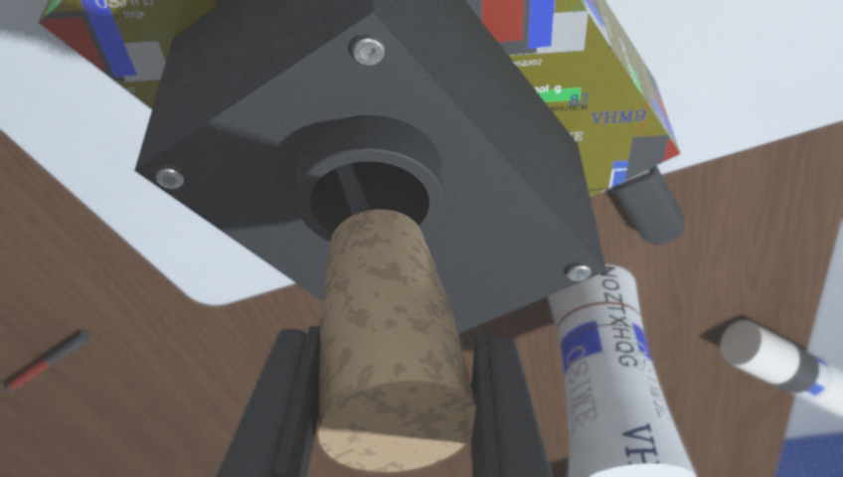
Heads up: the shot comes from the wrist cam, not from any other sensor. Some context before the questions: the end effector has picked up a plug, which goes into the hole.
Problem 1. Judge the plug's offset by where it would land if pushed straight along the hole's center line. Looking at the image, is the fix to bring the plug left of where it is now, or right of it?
The fix is to bring it left.
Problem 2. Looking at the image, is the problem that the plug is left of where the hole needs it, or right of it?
It's right of it.
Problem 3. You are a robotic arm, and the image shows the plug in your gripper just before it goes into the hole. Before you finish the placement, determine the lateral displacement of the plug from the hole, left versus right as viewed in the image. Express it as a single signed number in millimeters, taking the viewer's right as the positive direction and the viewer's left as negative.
+1.5 mm
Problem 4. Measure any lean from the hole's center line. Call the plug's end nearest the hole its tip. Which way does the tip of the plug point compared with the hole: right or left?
Left
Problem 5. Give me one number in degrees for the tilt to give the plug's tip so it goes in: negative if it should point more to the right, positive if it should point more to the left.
-5°
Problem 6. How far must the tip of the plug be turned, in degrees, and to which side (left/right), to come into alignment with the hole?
5 degrees, right
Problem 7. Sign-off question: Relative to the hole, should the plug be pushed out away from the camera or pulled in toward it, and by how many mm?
In toward the camera, 1.2 mm
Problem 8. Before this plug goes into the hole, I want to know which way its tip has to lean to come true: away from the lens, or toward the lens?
Toward the lens
